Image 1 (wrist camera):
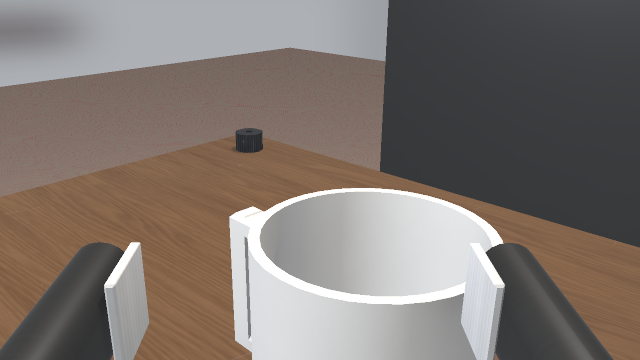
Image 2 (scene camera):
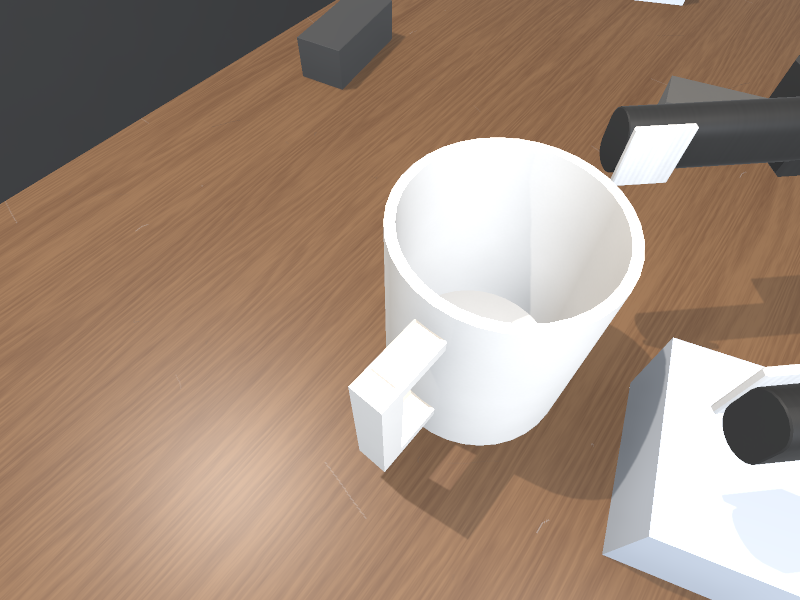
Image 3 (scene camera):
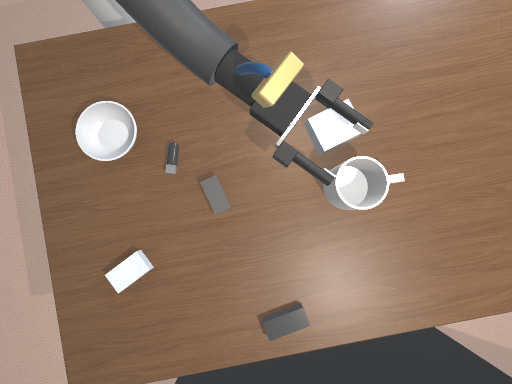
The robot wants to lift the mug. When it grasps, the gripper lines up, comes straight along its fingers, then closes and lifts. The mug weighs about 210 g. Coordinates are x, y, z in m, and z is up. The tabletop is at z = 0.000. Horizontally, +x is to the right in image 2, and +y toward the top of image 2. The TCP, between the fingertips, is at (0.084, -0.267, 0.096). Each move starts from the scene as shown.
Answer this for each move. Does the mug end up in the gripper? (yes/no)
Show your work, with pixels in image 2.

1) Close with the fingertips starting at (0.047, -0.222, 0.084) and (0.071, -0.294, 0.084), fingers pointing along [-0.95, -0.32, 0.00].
Open fingertips: (505, 173) and (628, 368)
Their height above the table: 0.084 m
Way in: a finger hits the mug at (549, 147).
Answer: no

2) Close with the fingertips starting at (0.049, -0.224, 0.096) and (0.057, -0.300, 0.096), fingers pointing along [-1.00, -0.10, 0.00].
Open fingertips: (520, 149) and (594, 368)
Their height above the table: 0.096 m
Way in: a finger hits the mug at (579, 158).
Answer: no
